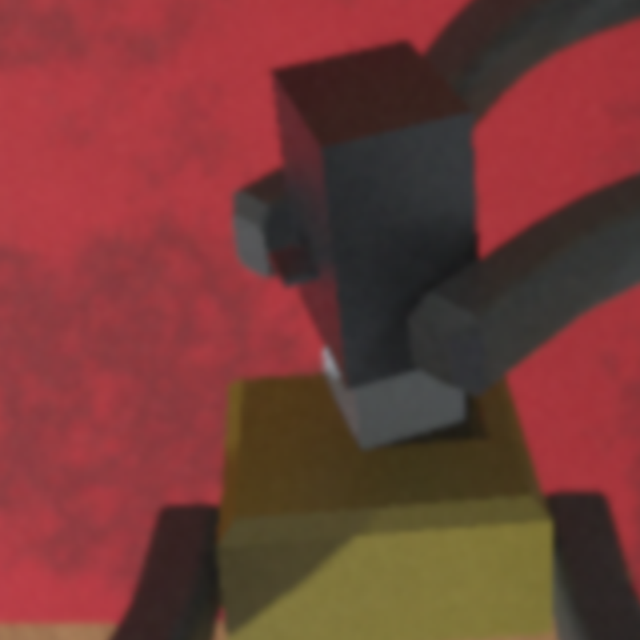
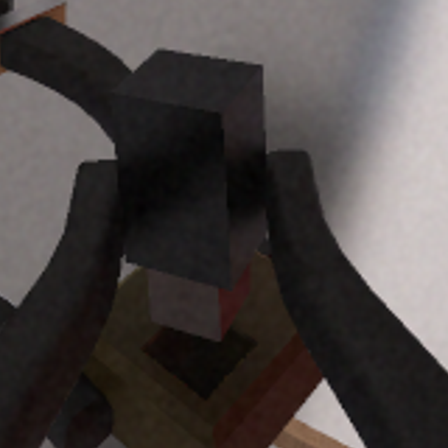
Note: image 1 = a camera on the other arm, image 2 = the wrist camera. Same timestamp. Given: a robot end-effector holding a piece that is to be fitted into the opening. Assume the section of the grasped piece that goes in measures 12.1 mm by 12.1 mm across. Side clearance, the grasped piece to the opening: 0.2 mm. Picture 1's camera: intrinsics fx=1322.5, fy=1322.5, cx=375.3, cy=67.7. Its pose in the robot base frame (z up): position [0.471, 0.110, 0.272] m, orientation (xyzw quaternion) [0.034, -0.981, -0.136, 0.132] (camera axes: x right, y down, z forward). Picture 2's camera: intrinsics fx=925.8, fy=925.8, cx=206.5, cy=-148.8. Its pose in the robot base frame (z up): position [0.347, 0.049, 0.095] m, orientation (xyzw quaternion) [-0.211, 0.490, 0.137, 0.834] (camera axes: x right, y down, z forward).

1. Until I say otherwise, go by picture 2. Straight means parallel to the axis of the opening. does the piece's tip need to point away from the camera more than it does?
yes
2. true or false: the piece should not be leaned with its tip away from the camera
false
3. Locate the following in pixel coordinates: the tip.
x=202, y=307
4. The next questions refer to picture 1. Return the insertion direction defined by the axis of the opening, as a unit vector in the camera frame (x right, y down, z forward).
[0.04, 0.95, 0.30]
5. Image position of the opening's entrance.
x=425, y=410
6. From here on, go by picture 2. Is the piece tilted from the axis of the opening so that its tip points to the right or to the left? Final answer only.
right
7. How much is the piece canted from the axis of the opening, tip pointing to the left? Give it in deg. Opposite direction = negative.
-6
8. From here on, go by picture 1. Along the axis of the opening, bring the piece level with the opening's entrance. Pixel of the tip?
x=395, y=425
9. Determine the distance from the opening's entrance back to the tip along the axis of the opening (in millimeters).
3
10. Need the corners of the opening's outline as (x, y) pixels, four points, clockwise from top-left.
x=368, y=385, x=471, y=378, x=486, y=436, x=375, y=445
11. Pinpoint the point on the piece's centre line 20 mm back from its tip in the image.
x=381, y=256
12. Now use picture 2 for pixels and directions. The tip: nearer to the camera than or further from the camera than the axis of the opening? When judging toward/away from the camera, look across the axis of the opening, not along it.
further
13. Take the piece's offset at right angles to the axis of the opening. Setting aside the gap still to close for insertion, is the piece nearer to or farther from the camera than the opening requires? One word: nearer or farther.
farther
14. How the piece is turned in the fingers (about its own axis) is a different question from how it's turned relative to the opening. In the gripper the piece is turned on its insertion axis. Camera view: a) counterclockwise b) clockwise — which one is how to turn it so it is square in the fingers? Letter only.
a
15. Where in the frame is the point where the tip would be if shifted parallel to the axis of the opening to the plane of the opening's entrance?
x=201, y=321
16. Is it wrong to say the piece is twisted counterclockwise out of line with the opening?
No
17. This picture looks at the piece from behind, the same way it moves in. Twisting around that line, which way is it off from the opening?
Counterclockwise.
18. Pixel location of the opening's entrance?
x=199, y=345
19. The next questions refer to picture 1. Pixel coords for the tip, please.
x=394, y=402
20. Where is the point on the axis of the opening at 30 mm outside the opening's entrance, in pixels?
x=417, y=170
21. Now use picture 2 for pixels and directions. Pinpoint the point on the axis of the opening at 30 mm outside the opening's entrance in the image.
x=207, y=194
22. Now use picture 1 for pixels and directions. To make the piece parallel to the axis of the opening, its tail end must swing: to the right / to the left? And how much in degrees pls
2 degrees right
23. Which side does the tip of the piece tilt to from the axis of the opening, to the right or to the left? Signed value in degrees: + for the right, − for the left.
+2
